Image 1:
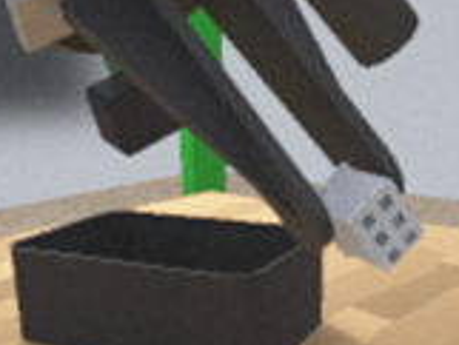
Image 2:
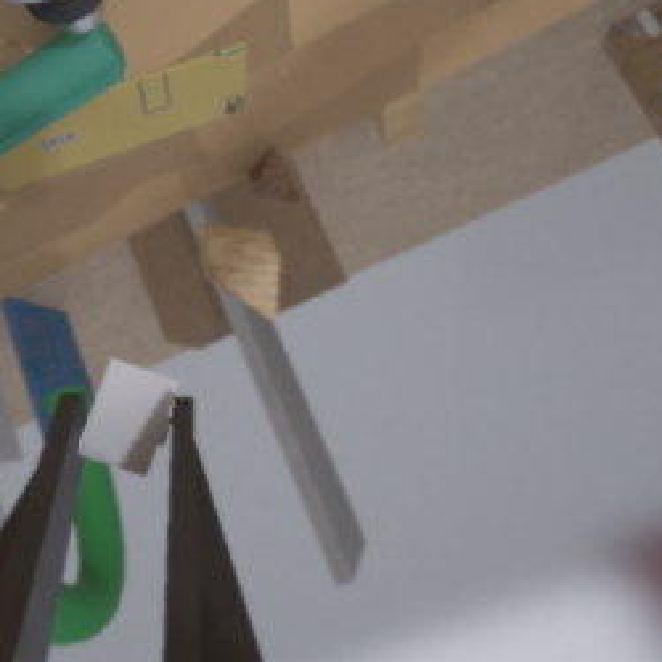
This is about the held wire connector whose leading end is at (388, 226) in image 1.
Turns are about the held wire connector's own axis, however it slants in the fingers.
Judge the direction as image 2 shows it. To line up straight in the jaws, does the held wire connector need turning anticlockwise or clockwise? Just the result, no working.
anticlockwise
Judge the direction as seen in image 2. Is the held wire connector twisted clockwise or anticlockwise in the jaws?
clockwise
